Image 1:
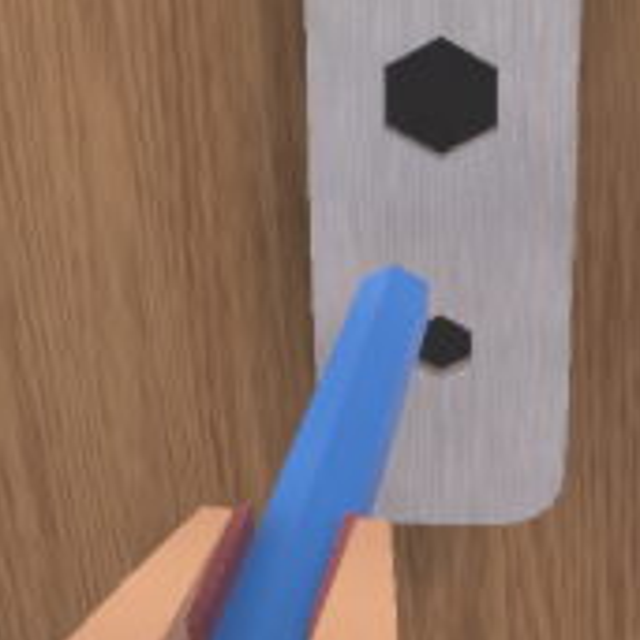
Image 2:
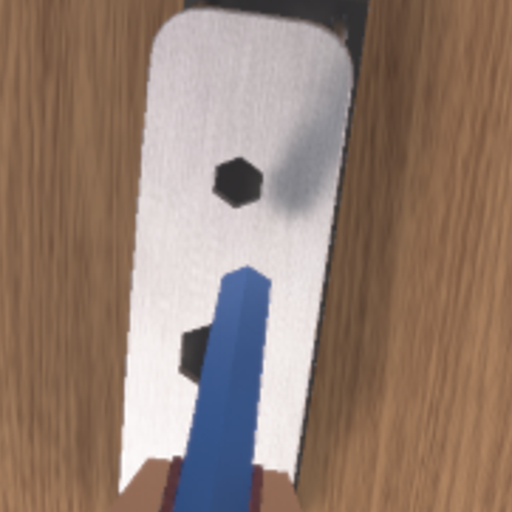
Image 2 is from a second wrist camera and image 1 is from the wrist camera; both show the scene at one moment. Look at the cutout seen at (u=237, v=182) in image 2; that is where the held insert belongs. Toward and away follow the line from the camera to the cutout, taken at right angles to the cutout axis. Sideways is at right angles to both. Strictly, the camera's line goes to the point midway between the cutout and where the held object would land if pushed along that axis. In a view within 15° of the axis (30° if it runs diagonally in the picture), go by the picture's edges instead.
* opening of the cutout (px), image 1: (440, 346)
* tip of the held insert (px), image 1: (395, 298)
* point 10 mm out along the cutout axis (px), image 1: (438, 375)
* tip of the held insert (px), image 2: (245, 290)
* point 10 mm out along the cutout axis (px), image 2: (229, 198)
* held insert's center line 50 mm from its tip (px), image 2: (225, 423)
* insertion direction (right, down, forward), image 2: [0.08, -0.26, 0.96]
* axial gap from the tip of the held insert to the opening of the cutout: 16.5 mm
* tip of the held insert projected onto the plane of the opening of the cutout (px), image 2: (257, 258)
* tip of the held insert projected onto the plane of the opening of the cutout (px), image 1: (402, 254)

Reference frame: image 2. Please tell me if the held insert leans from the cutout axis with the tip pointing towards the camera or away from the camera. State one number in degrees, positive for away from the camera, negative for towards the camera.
2.0

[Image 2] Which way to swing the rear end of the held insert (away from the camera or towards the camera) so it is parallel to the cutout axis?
away

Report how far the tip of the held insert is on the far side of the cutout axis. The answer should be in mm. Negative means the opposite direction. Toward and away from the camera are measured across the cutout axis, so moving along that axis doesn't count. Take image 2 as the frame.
14.2

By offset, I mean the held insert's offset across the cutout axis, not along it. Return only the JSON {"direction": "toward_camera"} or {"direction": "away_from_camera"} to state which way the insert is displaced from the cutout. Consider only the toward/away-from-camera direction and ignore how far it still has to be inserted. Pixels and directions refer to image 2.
{"direction": "away_from_camera"}

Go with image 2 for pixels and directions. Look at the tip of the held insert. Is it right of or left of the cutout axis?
right

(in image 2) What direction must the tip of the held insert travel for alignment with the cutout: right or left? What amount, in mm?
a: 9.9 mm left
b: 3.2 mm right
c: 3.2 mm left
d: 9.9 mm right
a

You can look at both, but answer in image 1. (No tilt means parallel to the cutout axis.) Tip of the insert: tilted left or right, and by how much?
Right by 4.7°

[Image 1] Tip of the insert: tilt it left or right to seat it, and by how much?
Left by 4.7°
